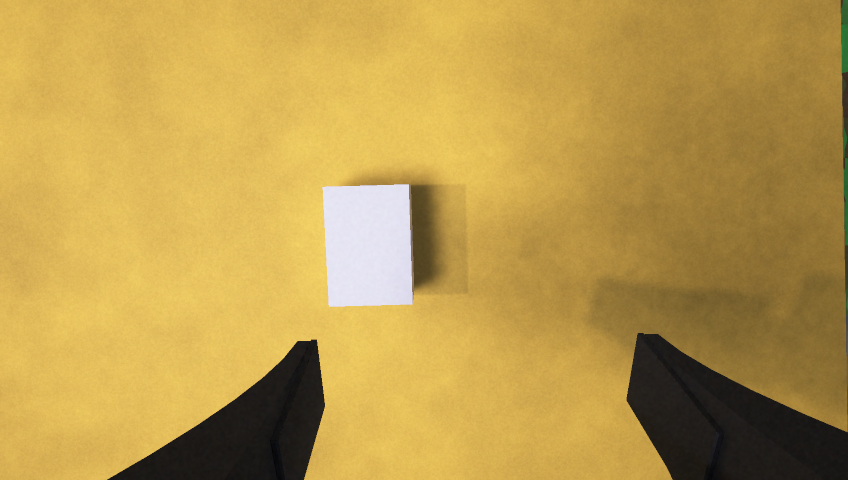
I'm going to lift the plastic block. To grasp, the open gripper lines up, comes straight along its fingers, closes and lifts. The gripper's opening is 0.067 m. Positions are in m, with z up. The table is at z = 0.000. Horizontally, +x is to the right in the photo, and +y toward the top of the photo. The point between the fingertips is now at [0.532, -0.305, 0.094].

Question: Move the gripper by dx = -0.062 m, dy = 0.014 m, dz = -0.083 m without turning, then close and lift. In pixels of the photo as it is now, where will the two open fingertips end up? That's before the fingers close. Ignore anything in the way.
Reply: [211, 255] and [381, 251]

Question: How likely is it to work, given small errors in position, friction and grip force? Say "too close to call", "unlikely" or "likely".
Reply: unlikely
